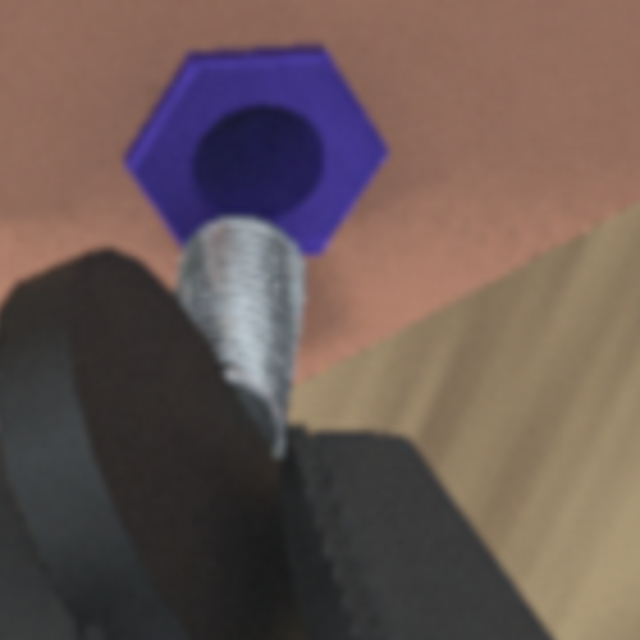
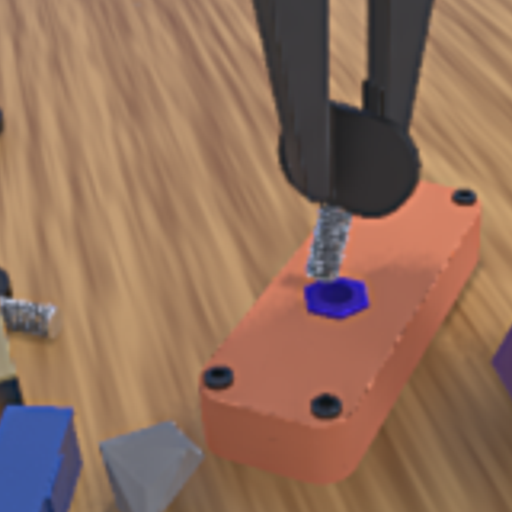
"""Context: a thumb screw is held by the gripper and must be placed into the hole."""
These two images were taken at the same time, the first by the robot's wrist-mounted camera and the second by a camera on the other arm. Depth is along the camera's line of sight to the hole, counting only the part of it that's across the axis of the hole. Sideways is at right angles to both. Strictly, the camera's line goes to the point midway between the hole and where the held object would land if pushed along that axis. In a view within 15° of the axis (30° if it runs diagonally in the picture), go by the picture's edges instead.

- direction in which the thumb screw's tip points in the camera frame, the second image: [-0.25, 0.81, 0.54]
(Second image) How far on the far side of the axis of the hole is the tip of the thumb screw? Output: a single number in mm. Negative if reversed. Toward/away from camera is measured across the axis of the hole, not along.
6.3
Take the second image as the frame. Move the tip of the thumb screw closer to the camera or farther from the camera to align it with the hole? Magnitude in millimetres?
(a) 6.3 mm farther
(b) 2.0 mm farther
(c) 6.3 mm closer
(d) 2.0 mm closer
c
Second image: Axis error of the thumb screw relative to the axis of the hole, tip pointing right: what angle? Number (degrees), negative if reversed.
-13
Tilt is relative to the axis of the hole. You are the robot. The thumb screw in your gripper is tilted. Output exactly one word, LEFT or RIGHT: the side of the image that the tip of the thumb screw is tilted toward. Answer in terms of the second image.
LEFT
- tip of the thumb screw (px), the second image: (321, 274)
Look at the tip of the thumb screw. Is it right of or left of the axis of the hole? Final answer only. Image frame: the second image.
left
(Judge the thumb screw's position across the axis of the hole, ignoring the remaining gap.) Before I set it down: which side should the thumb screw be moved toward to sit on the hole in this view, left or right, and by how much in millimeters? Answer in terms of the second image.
Right, 3.3 millimeters
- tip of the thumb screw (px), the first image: (242, 271)
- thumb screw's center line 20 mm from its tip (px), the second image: (339, 196)
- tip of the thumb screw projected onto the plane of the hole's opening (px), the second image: (321, 277)
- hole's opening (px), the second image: (336, 293)
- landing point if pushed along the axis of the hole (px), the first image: (239, 262)
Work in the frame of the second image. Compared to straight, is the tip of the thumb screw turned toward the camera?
Yes
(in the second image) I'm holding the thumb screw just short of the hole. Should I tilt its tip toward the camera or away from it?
Away from the camera.
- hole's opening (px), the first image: (258, 163)
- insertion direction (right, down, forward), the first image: [0.00, -0.41, 0.91]
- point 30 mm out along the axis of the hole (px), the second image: (334, 179)
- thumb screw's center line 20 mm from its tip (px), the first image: (211, 448)
